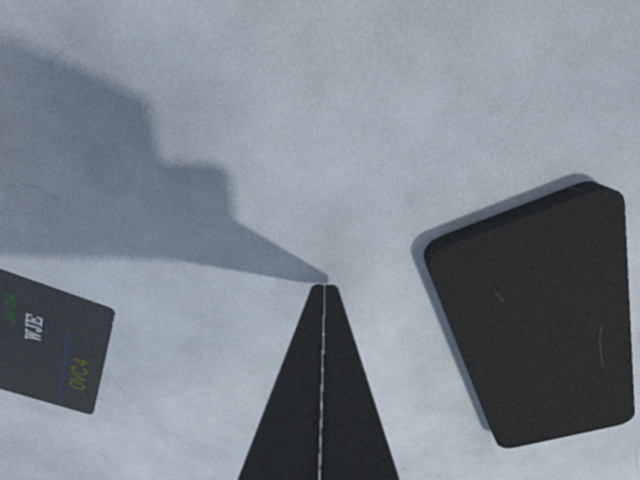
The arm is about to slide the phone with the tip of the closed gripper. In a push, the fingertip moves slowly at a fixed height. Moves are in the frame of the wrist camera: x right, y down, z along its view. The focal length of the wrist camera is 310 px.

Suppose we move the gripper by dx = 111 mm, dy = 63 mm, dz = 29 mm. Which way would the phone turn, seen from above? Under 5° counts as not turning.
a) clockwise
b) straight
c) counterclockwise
c

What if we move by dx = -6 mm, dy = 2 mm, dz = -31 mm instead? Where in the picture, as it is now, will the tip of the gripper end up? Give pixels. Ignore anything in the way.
(305, 311)

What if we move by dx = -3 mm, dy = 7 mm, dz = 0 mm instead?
(316, 304)
